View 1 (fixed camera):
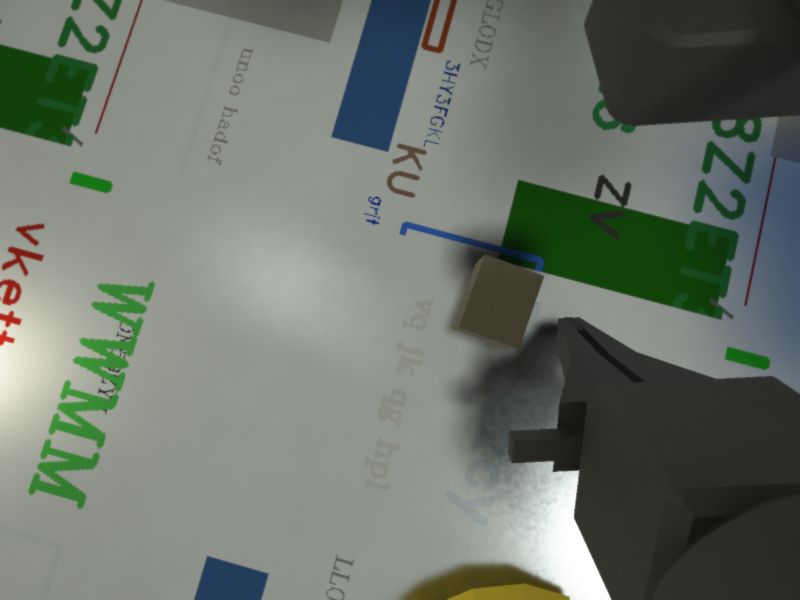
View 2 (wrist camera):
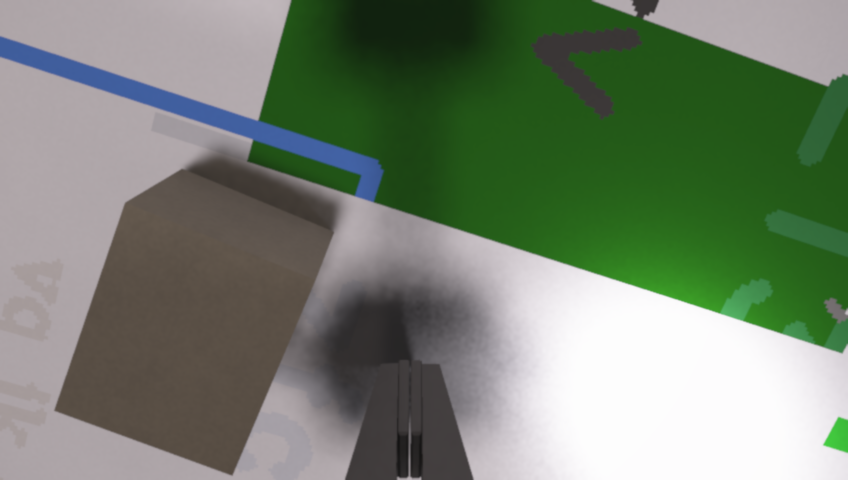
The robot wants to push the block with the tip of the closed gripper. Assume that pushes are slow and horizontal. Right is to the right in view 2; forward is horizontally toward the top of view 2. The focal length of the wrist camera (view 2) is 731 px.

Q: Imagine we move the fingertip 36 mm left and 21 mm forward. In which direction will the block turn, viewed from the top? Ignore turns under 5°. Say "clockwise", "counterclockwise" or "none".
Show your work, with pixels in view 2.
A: The push goes from (410, 383) to (192, 271).
In view 2, it goes mostly left.
The center of mass is at (205, 313). Projected to the push's height, it's at (210, 307).
The push's line passes above the center of mass.
Pushing left, above the center of mass, turns it counterclockwise.
Answer: counterclockwise
